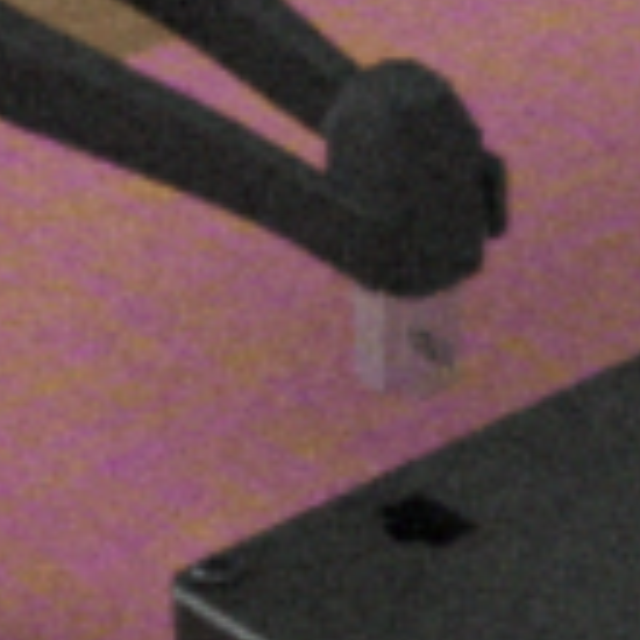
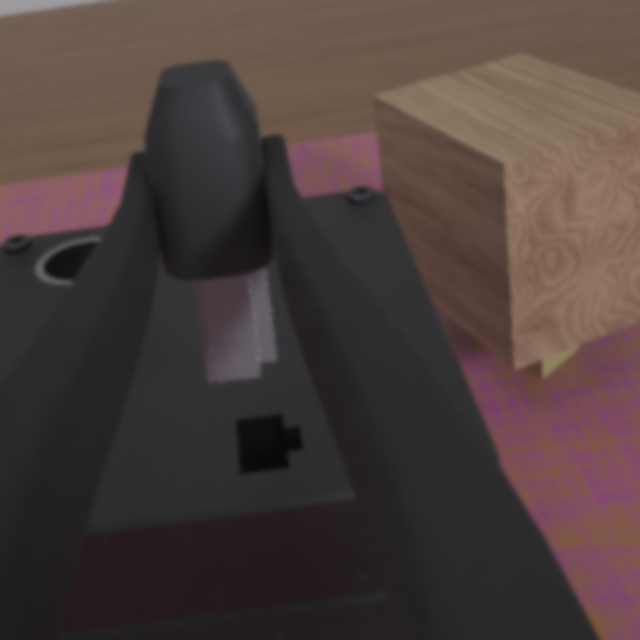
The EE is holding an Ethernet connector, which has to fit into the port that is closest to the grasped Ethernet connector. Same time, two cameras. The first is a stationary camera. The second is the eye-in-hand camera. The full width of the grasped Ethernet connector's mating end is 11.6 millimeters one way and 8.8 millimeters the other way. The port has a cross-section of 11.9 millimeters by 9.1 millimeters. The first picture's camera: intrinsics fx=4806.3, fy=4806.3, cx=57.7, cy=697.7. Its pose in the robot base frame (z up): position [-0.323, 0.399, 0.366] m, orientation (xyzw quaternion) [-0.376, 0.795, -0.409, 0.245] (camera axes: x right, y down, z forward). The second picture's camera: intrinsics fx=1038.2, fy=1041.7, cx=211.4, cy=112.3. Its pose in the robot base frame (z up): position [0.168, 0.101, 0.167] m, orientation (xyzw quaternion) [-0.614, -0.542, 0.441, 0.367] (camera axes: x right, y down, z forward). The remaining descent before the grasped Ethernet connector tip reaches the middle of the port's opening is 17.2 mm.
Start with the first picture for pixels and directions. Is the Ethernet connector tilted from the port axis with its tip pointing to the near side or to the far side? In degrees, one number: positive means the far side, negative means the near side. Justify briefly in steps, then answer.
If it were straight, the Ethernet connector would be seen about 60° from end-on
It's seen about 57° from end-on
Its back end leans 60 - 57 = 3° to the near side, so its tip points to the far side
Answer: 3
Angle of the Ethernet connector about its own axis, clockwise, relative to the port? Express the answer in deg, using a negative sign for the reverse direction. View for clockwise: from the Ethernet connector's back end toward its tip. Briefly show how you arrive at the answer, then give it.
Across its tip, its midline runs from (378, 386) to (438, 359)
Matched to the port, that would run from (379, 386) to (437, 358)
So it's rolled about 1° clockwise
Answer: 1
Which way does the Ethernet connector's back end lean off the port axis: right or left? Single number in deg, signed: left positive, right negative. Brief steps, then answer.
Tip at (408, 372)
30 mm back along its center line: (403, 145)
If it were straight, that would be at (397, 138)
The difference has a component of 6.0 px right
At about 9.0 px/mm, that's 6.0 / 9.0 = 0.7 mm
Its back end leans asin(0.7 / 30) = 1° that way, so its tip points left
Answer: -1
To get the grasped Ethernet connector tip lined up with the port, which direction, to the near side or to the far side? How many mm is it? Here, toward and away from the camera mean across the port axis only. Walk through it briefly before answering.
The first picture: tip at (408, 372), port at (427, 519)
The second picture: tip at (233, 356), port at (261, 442)
Let g be the gap along the axis, d the offset away from the first picture's camera, and s the offset to the right in the first picture
s ≈ -1.4 mm
In the first picture it looks 17.0 mm out along the axis: 0.85 g + 0.52 d = 17.0
In the second picture it looks 11.0 mm out along the axis: 0.79 g - 0.46 d + 0.4 s = 11.0
Solving: g = 17.3 mm, d = 4.5 mm
Answer: near side, 4.5 mm
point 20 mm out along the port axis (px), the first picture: (420, 369)
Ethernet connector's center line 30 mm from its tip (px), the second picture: (203, 137)
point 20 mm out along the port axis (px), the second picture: (242, 318)
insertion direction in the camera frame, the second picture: [0.14, 0.93, 0.34]
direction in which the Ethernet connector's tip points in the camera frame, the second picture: [0.13, 0.95, 0.29]
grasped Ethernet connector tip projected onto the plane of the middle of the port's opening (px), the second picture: (251, 465)
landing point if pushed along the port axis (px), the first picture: (414, 500)
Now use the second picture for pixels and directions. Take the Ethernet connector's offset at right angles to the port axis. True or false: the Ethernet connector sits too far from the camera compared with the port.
False
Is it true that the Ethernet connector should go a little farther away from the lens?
Yes
